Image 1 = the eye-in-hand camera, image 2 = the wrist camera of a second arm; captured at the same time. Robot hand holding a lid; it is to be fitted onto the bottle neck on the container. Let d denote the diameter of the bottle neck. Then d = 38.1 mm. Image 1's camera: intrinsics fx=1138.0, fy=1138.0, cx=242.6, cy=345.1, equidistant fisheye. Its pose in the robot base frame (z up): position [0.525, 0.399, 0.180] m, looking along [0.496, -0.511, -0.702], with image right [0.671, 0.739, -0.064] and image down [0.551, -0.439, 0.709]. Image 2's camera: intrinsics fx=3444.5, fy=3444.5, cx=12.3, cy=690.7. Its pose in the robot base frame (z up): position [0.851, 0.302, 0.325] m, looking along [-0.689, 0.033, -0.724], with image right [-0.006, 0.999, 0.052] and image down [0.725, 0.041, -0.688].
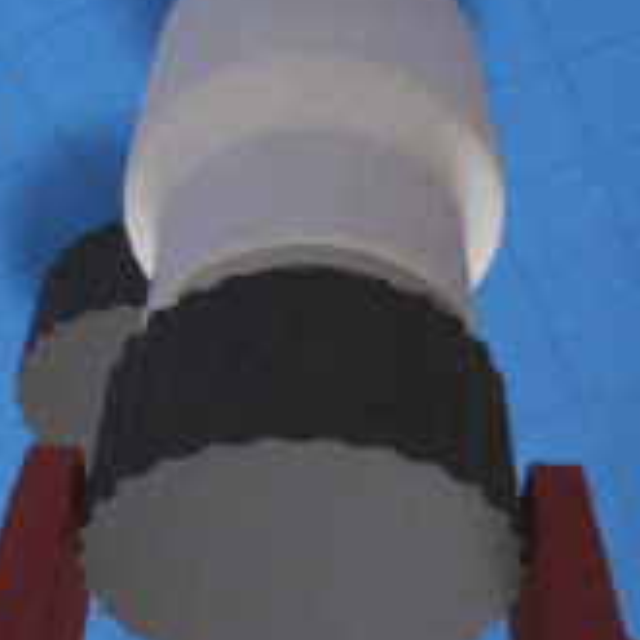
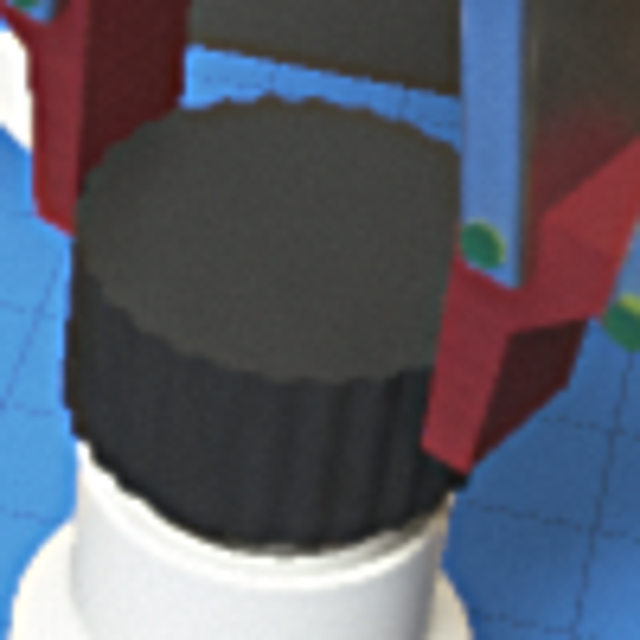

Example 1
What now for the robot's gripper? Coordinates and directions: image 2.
It's lined up and straight, so push it straight on.
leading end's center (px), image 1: (306, 418)
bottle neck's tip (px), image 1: (308, 369)
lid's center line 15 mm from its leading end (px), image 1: (302, 532)
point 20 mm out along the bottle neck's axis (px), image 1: (303, 514)
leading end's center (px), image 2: (276, 396)
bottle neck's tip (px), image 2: (269, 450)
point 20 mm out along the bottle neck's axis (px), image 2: (291, 297)
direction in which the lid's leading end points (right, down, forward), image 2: [-0.05, 0.69, 0.73]
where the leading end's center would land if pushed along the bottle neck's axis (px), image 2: (269, 450)
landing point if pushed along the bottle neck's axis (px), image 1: (308, 369)
